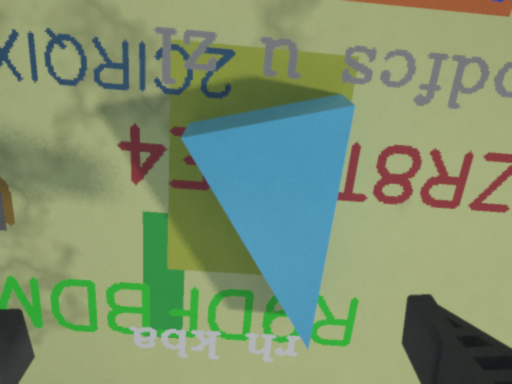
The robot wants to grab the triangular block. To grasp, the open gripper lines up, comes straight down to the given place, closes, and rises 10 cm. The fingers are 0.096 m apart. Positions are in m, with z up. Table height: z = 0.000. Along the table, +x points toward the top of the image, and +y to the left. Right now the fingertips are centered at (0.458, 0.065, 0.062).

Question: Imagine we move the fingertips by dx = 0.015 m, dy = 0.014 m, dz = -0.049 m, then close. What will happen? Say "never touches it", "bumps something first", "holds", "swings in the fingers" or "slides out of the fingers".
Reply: bumps something first

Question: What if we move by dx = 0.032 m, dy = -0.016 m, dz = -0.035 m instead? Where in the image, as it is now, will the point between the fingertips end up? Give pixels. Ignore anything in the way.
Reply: (272, 164)
